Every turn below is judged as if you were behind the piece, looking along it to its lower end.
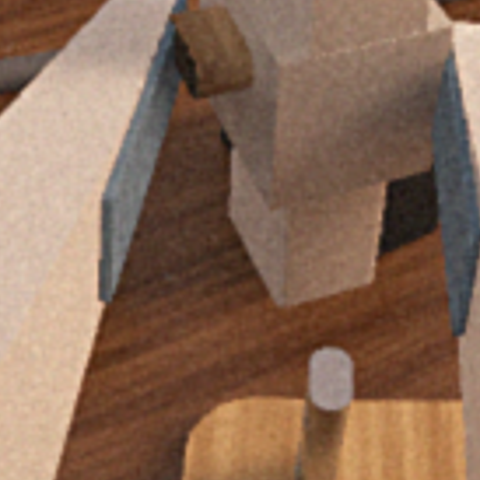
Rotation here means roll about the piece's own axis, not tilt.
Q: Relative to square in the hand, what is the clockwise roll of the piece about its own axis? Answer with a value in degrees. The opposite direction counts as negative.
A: -27
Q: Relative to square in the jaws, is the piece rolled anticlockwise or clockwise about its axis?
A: Anticlockwise
